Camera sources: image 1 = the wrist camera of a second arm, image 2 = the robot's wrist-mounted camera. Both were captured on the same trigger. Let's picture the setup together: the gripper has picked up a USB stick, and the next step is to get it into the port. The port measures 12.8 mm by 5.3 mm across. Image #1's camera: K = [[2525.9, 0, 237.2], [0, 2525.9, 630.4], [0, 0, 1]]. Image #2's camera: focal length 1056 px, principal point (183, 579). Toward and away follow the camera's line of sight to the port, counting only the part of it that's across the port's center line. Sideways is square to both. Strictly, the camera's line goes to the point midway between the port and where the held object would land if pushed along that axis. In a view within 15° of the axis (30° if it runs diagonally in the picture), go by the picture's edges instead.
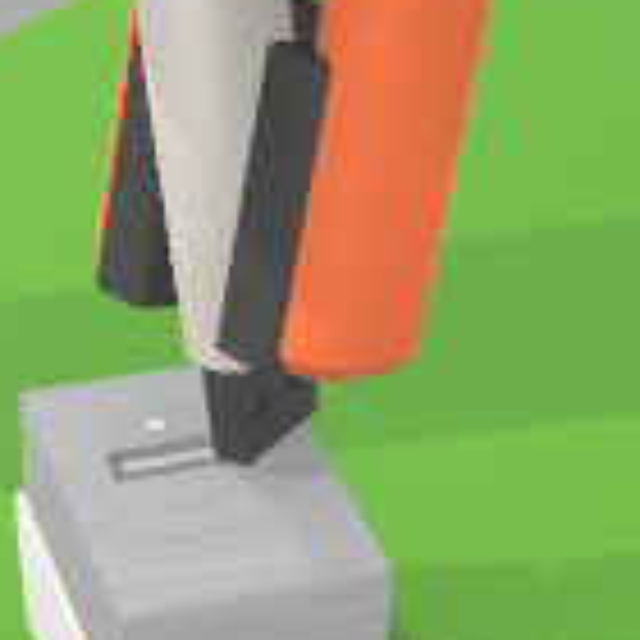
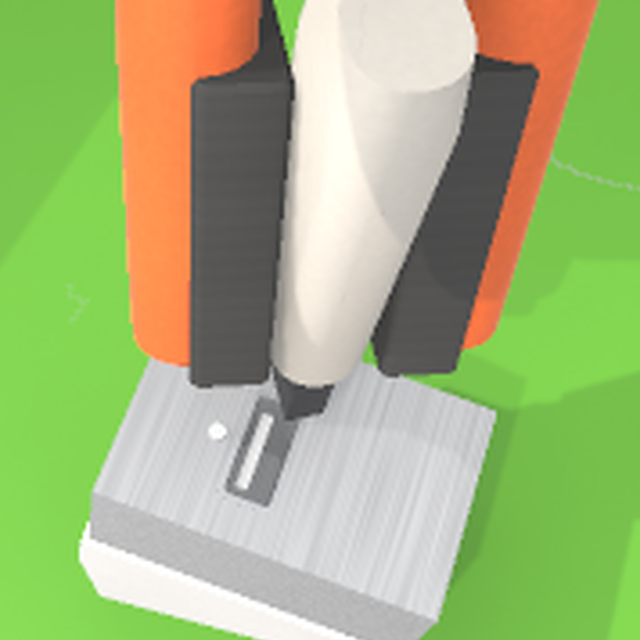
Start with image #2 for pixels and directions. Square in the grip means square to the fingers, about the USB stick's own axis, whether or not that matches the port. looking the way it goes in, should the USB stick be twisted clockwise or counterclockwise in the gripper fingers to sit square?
clockwise
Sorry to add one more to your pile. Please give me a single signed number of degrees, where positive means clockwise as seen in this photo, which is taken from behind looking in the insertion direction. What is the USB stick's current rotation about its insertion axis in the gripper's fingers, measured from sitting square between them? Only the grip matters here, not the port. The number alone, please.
-9
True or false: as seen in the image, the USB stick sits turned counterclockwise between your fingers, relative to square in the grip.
True
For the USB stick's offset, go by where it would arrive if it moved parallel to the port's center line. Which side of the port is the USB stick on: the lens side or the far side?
the far side
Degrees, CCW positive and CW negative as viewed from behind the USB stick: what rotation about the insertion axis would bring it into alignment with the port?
-33°
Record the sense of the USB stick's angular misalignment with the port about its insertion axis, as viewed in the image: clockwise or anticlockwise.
anticlockwise
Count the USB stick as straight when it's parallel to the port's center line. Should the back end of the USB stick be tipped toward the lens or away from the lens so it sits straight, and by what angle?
Away from the lens, 7°
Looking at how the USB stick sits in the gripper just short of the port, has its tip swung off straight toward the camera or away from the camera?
Its tip has swung 7° away from the camera.
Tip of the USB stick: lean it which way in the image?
Left
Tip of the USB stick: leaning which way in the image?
Right
